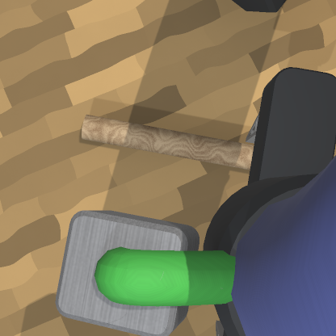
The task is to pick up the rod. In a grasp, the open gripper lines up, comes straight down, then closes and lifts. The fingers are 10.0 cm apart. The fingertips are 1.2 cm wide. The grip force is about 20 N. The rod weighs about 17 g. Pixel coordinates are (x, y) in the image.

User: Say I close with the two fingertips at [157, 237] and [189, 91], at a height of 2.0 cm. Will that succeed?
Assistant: No
